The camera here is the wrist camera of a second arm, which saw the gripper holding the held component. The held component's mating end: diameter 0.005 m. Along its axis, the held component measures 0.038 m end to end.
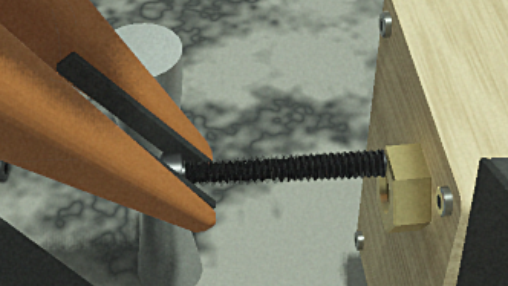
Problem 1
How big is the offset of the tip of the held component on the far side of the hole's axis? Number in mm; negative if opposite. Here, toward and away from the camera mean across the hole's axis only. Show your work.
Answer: Leading end at [384, 163], hole at [384, 190]
Gap along the axis ≈ 0.5 mm
Pushed straight in, it lands at [387, 162]
Its miss has a component of 5.5 px towards the camera
Scale that way ≈ 1.24 px/mm
Offset = 5.5 / 1.24 = 4.4 mm
Final answer: -4.4
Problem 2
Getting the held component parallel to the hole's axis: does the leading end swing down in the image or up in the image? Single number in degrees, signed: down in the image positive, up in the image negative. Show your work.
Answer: Leading end at [384, 163]
30 mm back along its center line: [207, 172]
If it were straight, that would be at [208, 179]
The difference has a component of 7.1 px up in the image
At about 5.92 px/mm, that's 7.1 / 5.92 = 1.2 mm
Its tail end leans asin(1.2 / 30) = 2° that way, so its leading end points down in the image
Final answer: -2
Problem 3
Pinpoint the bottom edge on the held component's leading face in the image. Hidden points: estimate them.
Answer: [385, 177]
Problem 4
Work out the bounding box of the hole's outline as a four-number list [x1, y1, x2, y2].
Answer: [380, 173, 388, 207]
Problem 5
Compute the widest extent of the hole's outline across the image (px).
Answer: 34 px
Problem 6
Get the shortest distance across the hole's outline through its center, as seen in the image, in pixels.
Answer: 7 px
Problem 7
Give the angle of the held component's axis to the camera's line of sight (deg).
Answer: 79°
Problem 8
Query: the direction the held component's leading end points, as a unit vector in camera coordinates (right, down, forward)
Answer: [1.00, -0.05, 0.00]
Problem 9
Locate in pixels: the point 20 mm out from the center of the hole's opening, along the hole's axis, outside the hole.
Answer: [270, 201]
